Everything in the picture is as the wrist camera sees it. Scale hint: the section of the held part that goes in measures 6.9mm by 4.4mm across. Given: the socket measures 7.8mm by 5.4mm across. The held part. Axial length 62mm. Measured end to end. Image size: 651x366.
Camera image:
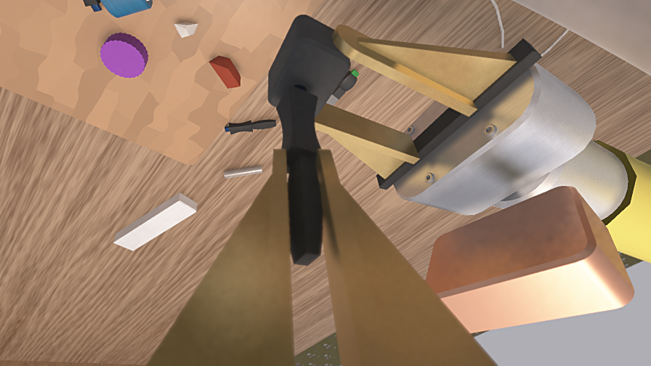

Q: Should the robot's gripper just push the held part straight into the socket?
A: Yes. It's lined up and straight, so push it straight in.
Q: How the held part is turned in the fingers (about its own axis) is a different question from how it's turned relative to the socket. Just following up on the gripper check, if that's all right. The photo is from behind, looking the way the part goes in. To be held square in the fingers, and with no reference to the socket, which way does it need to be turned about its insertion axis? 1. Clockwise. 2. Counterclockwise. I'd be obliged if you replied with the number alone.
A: 2
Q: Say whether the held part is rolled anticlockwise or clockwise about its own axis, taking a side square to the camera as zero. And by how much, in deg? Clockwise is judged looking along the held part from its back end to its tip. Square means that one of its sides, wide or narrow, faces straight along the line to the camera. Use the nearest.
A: Clockwise, 29°
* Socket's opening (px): (297, 93)
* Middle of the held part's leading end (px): (296, 93)
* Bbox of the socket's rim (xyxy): [287, 84, 306, 102]
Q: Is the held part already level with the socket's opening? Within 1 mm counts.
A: Yes
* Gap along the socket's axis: 0.0002 m
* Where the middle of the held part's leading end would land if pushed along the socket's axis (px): (296, 93)
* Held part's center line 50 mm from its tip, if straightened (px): (304, 216)
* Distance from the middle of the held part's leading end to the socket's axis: 0.0005 m
